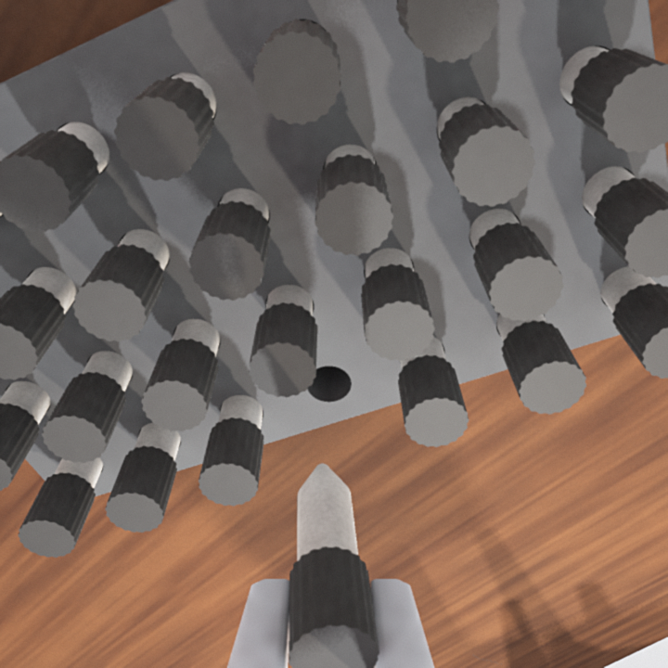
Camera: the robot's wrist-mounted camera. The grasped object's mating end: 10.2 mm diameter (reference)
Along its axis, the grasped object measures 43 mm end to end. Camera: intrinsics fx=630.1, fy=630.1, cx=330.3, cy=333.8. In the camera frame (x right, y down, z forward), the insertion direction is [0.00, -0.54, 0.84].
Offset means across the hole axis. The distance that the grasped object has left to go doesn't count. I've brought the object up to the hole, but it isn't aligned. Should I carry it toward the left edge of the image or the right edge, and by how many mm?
The right edge, 1 mm

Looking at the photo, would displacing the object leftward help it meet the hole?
No

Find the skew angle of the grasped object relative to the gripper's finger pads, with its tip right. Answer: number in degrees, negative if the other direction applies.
-3

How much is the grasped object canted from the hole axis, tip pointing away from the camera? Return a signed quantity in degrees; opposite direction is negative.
8

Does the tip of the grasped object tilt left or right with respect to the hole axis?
Left
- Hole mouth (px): [328, 384]
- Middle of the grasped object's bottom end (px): [322, 468]
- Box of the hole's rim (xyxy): [306, 365, 351, 402]
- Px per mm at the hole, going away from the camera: 3.3
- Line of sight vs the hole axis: 37°
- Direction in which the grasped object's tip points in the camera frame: [-0.05, -0.42, 0.91]
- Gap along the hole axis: 28 mm
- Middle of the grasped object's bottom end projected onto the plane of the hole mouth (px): [323, 385]
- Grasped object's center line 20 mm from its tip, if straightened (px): [320, 550]
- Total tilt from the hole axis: 8°
